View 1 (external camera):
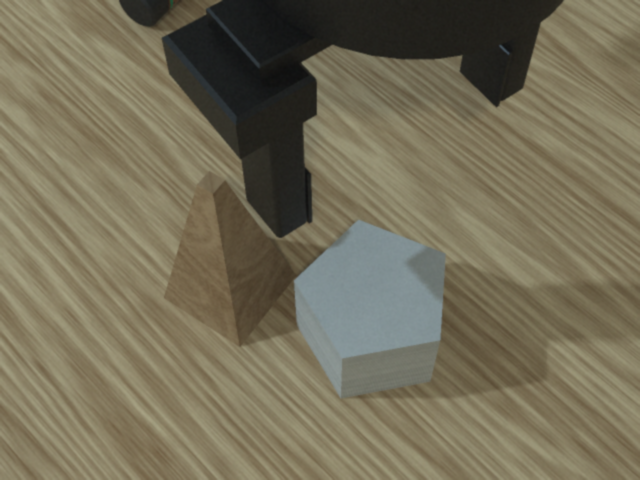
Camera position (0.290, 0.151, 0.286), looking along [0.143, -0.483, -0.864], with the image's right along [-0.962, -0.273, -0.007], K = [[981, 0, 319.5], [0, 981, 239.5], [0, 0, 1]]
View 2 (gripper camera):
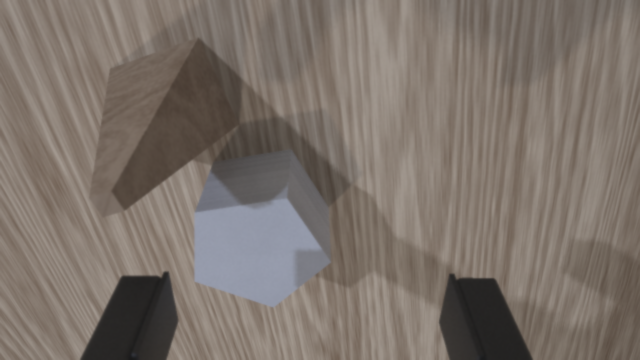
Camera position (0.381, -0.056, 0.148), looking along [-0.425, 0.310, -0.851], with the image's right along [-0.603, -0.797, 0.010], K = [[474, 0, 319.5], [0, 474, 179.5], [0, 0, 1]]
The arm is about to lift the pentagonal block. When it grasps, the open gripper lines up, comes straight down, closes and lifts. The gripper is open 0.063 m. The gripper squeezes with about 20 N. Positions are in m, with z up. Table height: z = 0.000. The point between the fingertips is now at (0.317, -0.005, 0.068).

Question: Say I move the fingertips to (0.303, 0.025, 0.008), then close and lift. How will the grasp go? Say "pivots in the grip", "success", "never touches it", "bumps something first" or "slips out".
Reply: success

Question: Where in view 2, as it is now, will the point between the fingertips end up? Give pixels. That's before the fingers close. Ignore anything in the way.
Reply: (268, 233)

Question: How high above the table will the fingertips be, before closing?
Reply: 0.008 m

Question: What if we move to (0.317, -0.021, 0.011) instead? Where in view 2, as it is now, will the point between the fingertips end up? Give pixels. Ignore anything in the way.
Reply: (347, 146)

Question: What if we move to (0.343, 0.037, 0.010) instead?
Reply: (167, 183)
